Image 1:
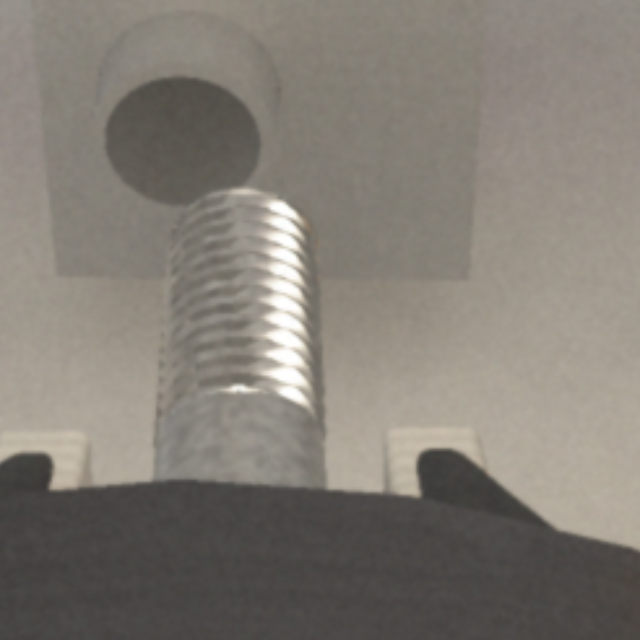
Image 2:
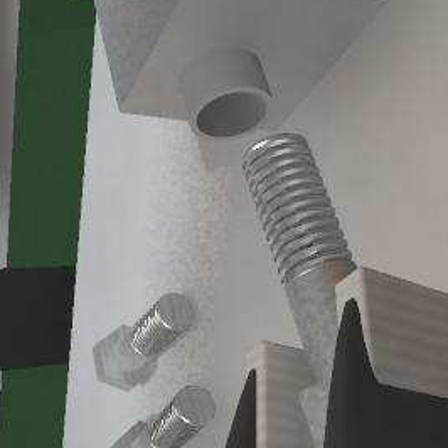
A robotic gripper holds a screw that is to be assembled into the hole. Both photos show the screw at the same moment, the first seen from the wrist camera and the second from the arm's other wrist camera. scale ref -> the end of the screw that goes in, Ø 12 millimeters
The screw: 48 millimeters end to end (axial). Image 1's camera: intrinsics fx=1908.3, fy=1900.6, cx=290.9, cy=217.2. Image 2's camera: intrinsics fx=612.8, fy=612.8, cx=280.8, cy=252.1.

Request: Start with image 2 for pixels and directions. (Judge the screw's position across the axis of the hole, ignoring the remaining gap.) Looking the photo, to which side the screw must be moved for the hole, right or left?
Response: Left

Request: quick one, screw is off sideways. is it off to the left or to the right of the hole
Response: to the right

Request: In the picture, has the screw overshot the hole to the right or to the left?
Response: It has overshot to the right.

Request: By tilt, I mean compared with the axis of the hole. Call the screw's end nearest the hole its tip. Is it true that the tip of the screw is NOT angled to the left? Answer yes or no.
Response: no

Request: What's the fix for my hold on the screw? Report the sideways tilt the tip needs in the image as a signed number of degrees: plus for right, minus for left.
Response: 1.7°

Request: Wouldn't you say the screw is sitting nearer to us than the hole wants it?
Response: Yes
